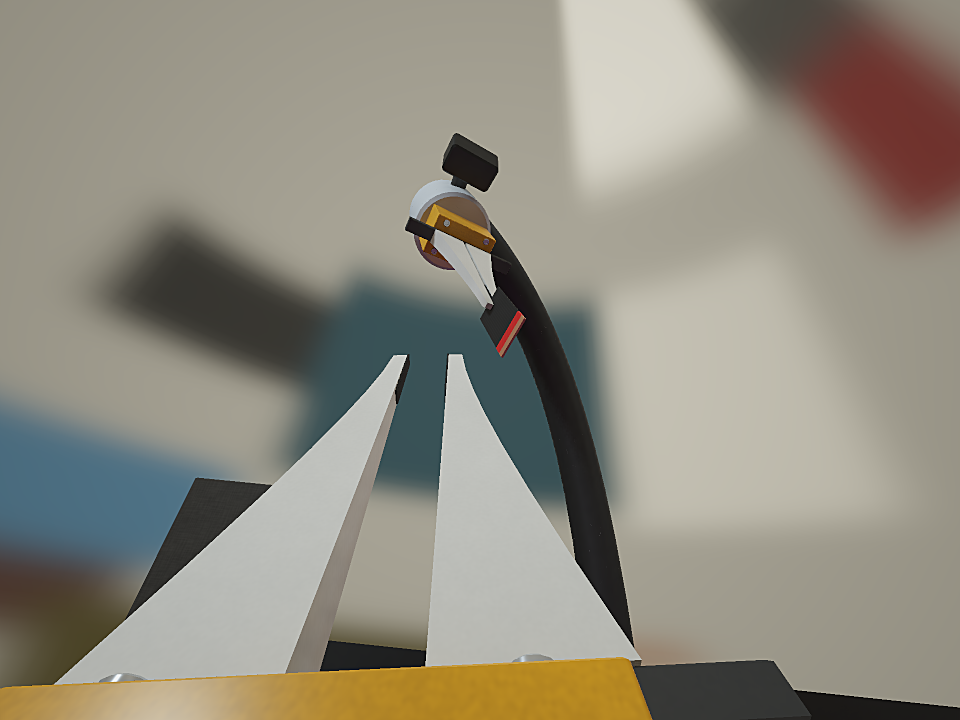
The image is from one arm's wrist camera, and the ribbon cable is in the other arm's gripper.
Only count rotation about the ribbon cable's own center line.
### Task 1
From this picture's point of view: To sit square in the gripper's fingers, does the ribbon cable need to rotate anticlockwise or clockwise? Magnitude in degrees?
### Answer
3° anticlockwise
